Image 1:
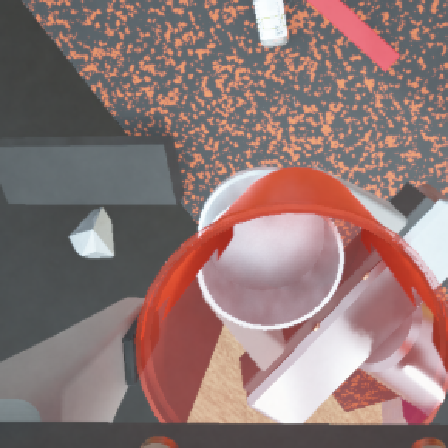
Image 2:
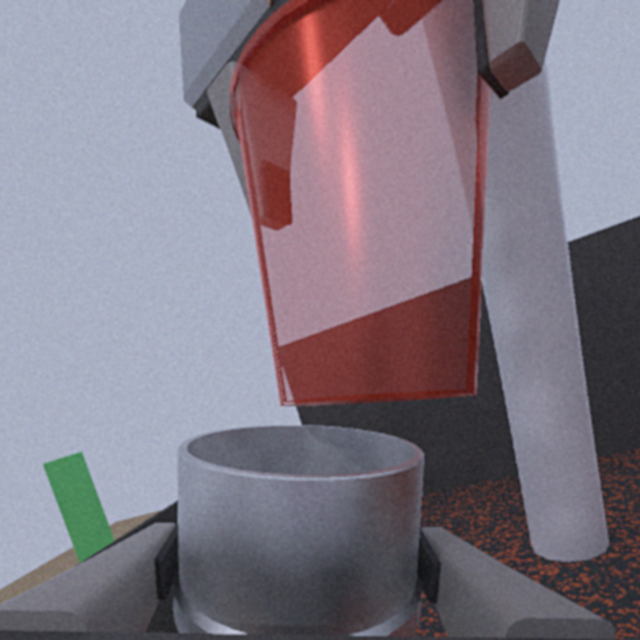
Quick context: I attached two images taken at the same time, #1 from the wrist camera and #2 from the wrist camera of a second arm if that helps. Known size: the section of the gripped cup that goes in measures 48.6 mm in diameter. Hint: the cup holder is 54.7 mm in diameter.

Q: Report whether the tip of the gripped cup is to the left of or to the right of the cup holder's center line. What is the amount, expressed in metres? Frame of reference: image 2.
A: 0.0180 m right

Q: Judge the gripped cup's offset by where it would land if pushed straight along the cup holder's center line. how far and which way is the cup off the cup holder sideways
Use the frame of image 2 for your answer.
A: 18.0 mm right

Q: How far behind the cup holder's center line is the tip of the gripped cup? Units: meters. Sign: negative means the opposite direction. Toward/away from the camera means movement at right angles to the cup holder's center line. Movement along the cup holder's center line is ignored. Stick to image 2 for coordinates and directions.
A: 0.0073

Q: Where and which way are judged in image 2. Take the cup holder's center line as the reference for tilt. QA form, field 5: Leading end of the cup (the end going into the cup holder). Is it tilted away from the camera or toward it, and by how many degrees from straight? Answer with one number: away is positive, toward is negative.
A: -7°

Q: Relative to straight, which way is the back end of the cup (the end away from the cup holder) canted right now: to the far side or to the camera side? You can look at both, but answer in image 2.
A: Far side

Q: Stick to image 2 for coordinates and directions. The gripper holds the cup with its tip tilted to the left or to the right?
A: The tip is tilted to the right.

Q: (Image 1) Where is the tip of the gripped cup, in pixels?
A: (297, 231)

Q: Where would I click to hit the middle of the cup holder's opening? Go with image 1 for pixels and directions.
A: (272, 264)

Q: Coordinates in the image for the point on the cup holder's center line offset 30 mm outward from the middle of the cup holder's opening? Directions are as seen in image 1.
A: (280, 303)

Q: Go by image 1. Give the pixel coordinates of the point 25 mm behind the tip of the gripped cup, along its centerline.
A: (297, 259)

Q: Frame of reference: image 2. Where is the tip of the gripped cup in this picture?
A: (373, 400)

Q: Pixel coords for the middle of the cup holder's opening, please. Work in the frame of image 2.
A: (301, 443)

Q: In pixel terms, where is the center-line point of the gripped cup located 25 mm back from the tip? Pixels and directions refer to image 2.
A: (368, 304)

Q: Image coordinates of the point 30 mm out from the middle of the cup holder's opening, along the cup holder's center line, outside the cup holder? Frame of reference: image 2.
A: (303, 320)

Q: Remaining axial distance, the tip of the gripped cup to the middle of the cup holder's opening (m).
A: 0.0106 m

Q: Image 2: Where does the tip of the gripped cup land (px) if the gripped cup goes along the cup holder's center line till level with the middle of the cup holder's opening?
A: (372, 441)

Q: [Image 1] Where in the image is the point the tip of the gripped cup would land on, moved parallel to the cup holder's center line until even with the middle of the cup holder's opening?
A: (294, 221)

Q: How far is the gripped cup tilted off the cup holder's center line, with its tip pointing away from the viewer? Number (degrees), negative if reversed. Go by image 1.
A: 4
